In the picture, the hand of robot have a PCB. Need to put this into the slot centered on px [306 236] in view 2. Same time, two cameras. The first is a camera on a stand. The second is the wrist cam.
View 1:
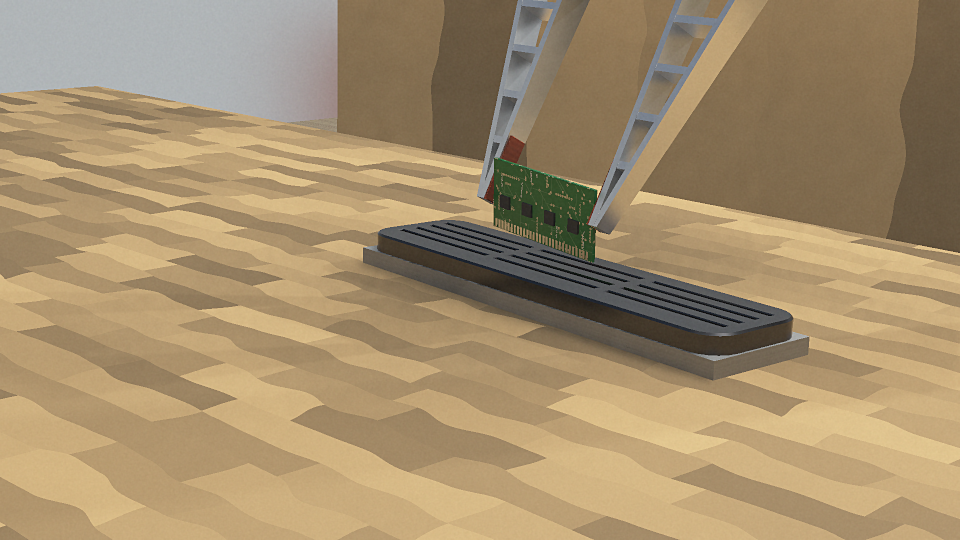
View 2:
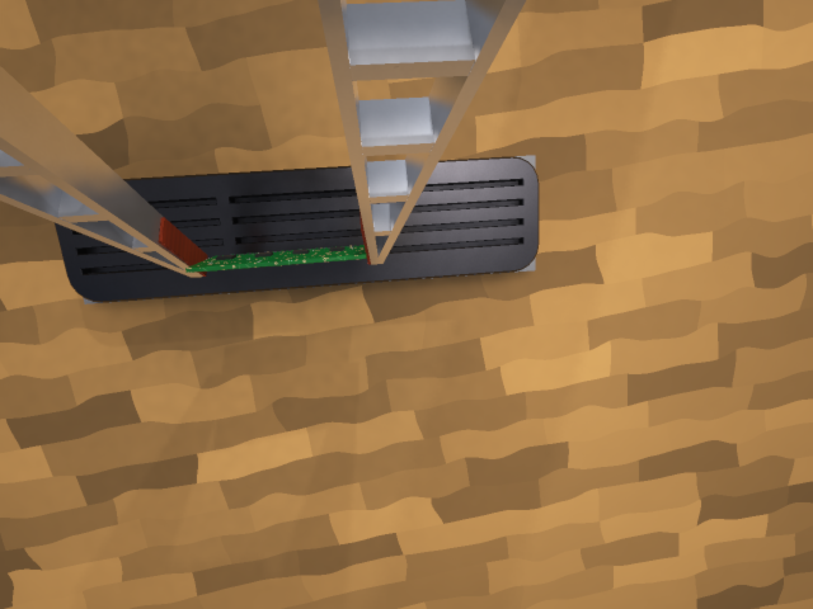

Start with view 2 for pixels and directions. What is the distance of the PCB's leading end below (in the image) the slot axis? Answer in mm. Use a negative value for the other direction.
+6.3
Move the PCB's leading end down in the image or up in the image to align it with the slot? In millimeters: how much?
6.3 mm up
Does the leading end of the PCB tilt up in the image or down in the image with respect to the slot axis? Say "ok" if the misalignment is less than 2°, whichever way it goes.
up
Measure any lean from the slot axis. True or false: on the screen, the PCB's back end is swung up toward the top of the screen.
False
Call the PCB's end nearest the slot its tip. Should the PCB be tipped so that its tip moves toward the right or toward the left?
Its tip should move toward the right.
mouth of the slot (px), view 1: [559, 269]
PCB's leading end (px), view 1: [542, 243]
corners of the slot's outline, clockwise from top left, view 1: [509, 255], [513, 254], [613, 283], [608, 284]
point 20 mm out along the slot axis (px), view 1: [561, 222]
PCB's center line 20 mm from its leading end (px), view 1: [543, 197]
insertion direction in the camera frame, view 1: [-0.03, 0.97, 0.24]
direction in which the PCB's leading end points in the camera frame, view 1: [-0.01, 0.94, 0.34]
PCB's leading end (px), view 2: [292, 251]
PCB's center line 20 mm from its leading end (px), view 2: [283, 259]
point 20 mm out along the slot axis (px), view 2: [296, 237]
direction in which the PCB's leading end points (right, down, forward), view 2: [-0.14, -0.27, 0.95]
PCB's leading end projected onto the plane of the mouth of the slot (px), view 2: [298, 250]
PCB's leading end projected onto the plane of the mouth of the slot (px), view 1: [541, 268]
